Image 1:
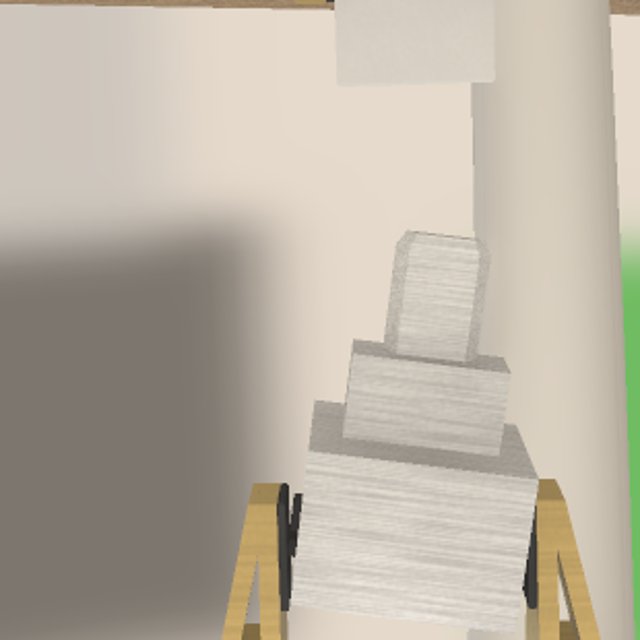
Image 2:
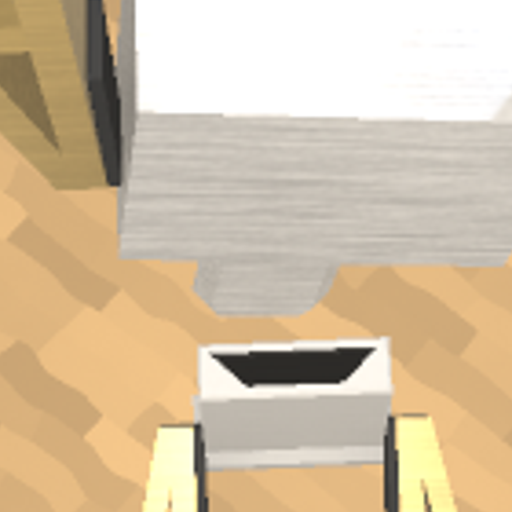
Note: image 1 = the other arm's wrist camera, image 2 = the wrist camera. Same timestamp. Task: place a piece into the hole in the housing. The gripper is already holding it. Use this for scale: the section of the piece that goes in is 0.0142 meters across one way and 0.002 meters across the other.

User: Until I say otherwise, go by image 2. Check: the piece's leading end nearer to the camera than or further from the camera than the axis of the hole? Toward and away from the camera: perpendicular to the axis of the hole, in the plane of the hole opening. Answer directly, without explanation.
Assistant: nearer

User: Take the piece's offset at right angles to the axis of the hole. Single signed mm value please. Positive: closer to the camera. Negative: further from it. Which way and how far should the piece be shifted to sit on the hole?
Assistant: -2.3

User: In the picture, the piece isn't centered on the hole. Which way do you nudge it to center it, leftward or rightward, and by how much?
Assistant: Rightward, 4.0 mm

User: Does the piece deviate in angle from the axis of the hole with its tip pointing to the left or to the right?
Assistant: left

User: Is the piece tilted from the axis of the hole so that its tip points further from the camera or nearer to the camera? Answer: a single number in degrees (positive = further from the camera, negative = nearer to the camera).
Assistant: -1
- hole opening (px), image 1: (414,83)
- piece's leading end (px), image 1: (446,236)
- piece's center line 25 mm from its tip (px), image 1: (424,397)
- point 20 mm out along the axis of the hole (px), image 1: (417,218)
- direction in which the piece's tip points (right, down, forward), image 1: [0.12, -0.99, -0.13]
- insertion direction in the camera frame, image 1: [-0.03, -0.99, -0.12]
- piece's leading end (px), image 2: (257,308)
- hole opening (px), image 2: (294,367)
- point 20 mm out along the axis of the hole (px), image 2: (296,297)
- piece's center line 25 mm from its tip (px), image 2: (295,194)
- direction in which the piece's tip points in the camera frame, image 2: [-0.09, 0.33, 0.94]
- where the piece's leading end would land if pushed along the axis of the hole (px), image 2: (260,386)
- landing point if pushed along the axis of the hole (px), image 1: (443,83)
